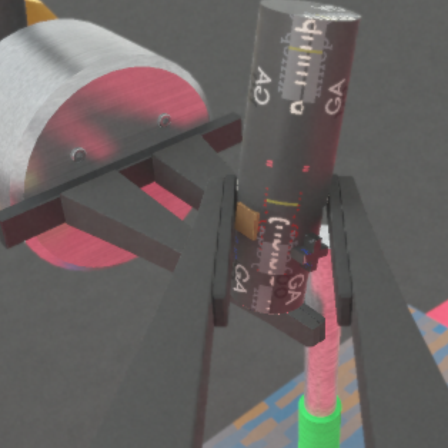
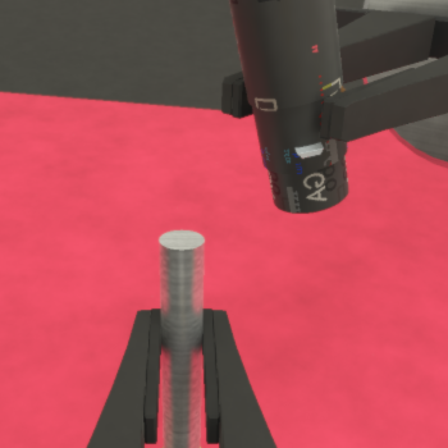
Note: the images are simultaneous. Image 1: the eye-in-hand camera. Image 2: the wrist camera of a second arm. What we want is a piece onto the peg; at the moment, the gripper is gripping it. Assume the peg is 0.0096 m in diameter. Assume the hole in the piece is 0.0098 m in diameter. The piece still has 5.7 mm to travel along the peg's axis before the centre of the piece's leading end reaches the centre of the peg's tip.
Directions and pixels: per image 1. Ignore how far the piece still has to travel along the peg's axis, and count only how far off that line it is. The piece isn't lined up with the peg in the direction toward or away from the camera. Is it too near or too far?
Too near
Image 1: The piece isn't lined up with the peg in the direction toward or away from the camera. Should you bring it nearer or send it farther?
Farther
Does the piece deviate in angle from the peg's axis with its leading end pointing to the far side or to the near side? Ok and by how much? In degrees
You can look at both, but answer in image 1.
Near side, 12°
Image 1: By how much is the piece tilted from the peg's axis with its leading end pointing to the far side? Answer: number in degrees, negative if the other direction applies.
-12
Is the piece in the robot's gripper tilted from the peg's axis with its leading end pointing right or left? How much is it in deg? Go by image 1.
Left, 8°
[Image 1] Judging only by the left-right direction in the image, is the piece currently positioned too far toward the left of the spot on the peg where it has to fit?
Yes
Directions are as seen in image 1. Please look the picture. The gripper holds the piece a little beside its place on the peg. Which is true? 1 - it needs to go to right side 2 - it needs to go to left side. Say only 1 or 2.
1
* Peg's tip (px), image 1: [325, 236]
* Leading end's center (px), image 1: [266, 293]
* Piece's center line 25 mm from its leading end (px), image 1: [283, 186]
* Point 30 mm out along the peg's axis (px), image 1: [328, 132]
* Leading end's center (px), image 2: [310, 196]
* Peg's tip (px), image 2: [181, 239]
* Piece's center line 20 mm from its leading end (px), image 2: [297, 107]
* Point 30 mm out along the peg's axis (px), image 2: [181, 94]
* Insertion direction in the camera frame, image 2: [0.00, 0.86, 0.51]
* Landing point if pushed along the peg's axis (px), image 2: [308, 220]
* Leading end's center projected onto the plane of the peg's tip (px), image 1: [267, 312]
